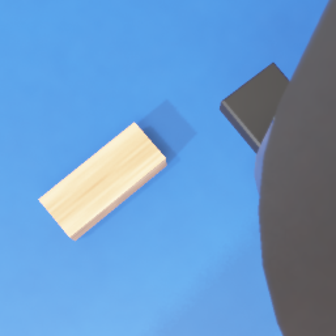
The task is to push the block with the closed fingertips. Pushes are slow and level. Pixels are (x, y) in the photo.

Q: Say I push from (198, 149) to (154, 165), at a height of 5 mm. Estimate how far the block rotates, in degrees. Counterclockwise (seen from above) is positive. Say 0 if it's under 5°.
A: 0

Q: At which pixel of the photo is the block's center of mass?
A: (104, 182)

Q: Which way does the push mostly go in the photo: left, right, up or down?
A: left
